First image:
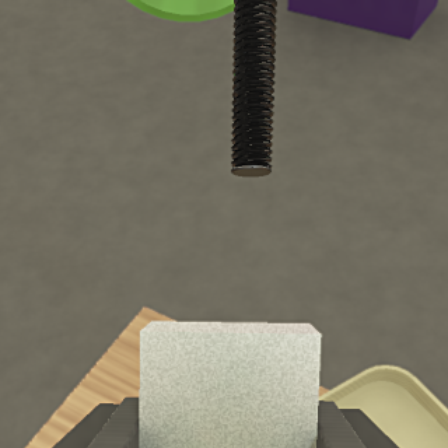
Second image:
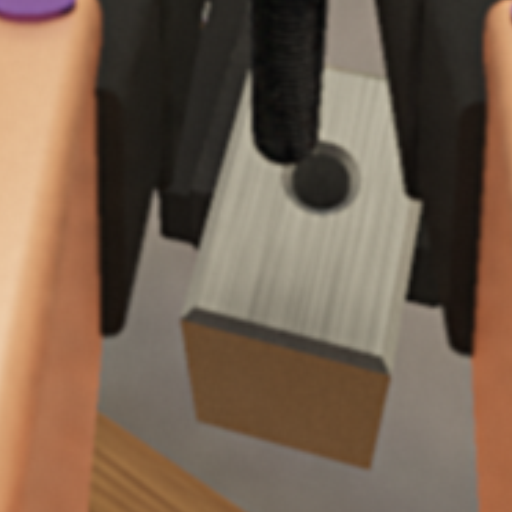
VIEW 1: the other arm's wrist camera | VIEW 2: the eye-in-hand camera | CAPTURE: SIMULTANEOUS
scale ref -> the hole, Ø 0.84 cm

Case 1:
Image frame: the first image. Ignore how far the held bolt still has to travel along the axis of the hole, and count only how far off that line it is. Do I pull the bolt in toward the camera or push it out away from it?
Pull it in toward the camera, 9.3 mm.

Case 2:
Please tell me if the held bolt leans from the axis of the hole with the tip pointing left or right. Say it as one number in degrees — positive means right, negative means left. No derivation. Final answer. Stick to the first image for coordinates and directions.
0.2

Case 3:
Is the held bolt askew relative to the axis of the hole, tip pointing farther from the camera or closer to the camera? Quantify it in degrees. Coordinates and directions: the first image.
1.4° farther

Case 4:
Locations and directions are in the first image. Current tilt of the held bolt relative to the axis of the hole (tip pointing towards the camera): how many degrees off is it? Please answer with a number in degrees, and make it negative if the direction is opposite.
-1.4

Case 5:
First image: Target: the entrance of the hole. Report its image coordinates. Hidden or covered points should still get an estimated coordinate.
(230, 324)

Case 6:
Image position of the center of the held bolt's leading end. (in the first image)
(251, 172)

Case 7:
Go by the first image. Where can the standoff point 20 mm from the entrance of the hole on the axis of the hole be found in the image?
(233, 210)

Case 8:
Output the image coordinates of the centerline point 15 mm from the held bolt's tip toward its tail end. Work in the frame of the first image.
(253, 88)

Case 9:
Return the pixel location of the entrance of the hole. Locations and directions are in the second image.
(321, 177)

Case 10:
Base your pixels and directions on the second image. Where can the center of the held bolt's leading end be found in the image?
(285, 136)

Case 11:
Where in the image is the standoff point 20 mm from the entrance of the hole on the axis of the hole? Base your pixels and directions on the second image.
(325, 107)

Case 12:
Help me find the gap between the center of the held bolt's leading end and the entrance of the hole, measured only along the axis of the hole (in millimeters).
28.6

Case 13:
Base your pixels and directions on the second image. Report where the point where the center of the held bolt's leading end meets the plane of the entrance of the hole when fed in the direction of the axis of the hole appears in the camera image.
(283, 235)

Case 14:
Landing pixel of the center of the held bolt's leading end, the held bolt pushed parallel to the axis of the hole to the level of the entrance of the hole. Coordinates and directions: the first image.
(247, 325)
